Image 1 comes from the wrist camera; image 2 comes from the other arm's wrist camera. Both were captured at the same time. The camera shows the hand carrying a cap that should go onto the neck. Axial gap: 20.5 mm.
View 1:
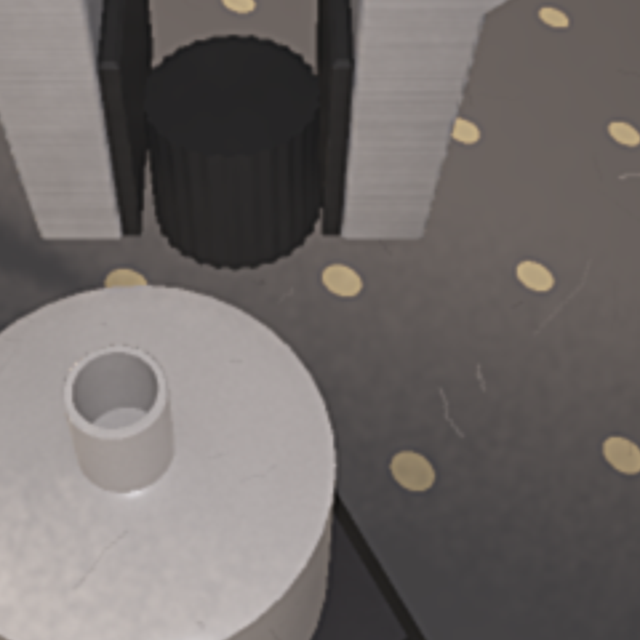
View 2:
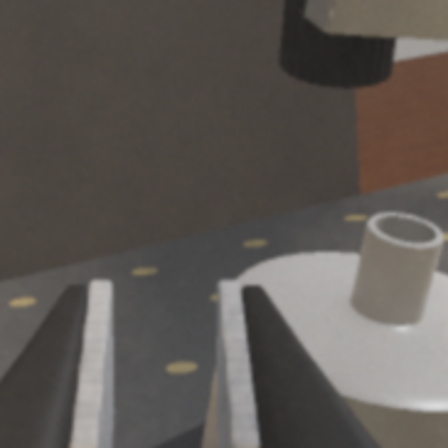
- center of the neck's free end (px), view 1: [114, 389]
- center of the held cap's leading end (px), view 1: [237, 206]
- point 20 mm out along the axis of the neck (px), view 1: [96, 289]
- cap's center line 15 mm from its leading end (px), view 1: [231, 100]
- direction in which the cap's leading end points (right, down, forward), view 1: [0.04, 0.70, 0.72]
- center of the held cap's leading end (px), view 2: [335, 66]
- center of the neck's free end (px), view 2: [405, 229]
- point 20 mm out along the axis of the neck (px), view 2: [435, 105]
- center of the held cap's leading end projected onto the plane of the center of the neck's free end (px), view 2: [310, 191]
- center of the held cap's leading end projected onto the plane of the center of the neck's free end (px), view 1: [241, 313]
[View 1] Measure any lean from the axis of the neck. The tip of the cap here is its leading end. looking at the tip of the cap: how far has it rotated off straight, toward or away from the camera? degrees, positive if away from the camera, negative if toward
-5.5°
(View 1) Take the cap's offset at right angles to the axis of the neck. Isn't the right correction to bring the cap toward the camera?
Yes
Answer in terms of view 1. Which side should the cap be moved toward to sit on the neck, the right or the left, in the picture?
left
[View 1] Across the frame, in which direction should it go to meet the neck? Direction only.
left
